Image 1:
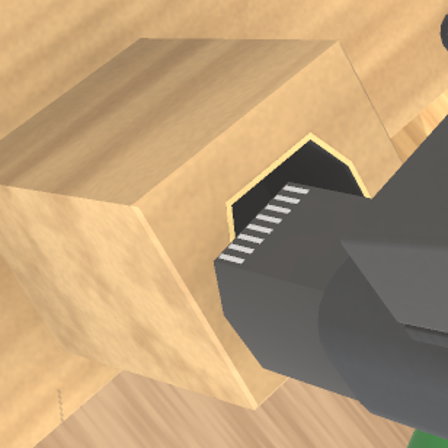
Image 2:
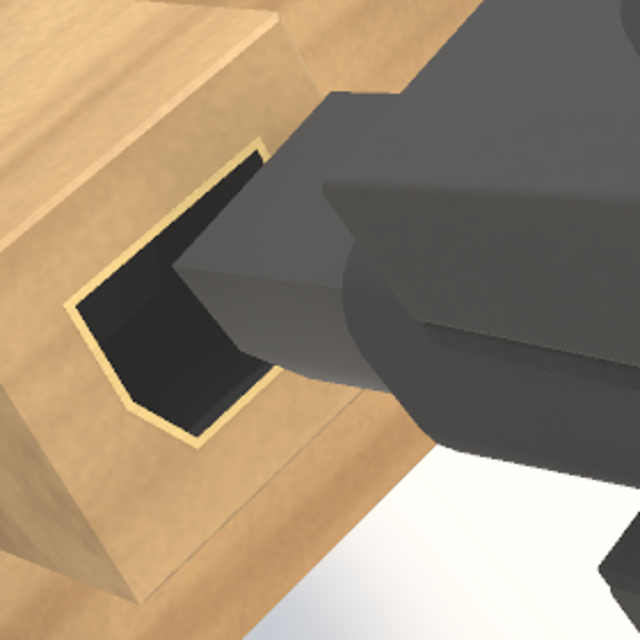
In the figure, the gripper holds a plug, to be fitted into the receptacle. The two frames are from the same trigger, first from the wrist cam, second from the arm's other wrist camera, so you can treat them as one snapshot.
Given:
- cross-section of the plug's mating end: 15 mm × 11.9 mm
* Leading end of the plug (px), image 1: [281, 265]
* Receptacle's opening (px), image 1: [299, 222]
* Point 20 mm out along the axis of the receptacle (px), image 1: [431, 242]
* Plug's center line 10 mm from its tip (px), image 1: [348, 283]
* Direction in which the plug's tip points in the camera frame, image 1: [-0.69, -0.07, 0.72]
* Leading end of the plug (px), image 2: [305, 247]
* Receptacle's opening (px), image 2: [213, 304]
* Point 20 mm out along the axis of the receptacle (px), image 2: [418, 351]
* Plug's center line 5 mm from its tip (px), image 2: [352, 252]
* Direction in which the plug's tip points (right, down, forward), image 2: [-0.63, 0.03, 0.78]
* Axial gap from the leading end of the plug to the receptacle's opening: 3 mm
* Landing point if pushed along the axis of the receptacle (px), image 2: [273, 240]
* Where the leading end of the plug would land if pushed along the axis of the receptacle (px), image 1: [261, 262]

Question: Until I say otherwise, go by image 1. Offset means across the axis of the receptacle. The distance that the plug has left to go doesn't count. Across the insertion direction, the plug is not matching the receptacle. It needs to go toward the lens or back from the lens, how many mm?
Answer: Back from the lens, 4 mm.

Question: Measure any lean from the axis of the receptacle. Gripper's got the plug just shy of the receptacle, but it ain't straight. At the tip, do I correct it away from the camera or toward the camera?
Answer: Away

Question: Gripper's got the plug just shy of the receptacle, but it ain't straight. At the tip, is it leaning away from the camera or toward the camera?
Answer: Toward

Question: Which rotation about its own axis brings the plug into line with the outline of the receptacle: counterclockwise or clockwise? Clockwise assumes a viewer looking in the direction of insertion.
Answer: Clockwise

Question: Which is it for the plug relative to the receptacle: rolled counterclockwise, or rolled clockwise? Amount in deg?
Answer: Counterclockwise, 7 degrees

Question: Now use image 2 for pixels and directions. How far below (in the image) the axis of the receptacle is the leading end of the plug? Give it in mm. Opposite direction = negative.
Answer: -4

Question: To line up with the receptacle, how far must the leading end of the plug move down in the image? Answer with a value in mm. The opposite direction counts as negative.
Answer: +4
